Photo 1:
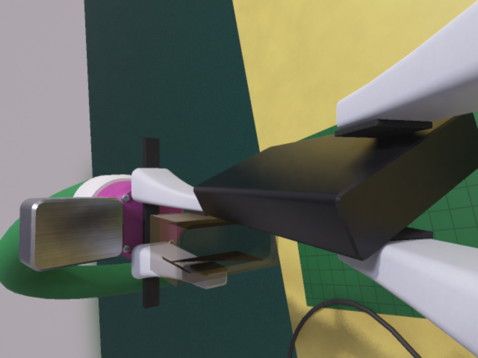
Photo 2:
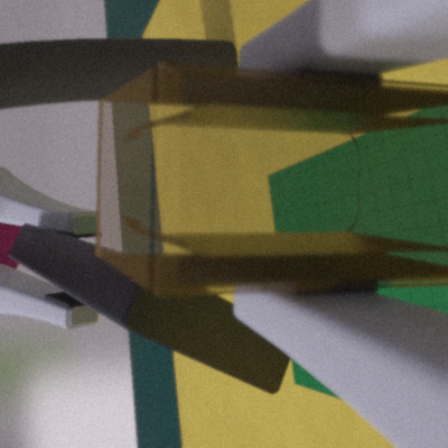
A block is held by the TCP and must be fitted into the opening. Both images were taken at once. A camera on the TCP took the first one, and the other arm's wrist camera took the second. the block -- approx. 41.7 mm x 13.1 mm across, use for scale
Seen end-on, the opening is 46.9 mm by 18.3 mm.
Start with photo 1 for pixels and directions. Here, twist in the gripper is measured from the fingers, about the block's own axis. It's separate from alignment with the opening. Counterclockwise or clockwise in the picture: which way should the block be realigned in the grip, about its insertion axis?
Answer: clockwise
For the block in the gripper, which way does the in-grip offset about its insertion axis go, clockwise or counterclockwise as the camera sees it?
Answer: counterclockwise
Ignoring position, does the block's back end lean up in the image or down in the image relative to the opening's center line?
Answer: Down
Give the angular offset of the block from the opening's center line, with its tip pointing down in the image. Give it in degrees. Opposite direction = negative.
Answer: -2
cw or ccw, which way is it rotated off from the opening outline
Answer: ccw
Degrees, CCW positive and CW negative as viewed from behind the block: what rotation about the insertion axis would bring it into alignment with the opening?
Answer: -26°
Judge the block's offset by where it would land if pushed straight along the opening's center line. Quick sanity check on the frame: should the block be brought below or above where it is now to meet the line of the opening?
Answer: Below
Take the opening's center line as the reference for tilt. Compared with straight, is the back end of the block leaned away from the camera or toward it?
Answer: Toward the camera
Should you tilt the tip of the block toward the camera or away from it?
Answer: toward
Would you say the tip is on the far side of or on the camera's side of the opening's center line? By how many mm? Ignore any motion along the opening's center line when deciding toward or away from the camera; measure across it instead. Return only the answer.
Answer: 6.0 mm to the camera's side
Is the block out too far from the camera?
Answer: No
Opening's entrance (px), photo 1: (233, 246)
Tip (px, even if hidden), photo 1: (240, 179)
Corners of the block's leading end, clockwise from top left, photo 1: (192, 188), (272, 146), (282, 171), (205, 215)
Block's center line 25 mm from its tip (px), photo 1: (270, 178)
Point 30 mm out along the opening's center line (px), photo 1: (279, 260)
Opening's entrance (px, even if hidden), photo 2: (241, 180)
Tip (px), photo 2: (218, 333)
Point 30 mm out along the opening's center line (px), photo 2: (174, 179)
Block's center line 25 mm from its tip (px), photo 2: (151, 302)
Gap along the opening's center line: 6.3 mm
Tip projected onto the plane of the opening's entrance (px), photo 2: (235, 344)
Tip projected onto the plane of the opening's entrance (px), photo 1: (232, 179)
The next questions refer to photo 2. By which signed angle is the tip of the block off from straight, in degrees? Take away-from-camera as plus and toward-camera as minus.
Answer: +10°
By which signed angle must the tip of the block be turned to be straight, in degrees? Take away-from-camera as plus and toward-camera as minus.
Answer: -10°
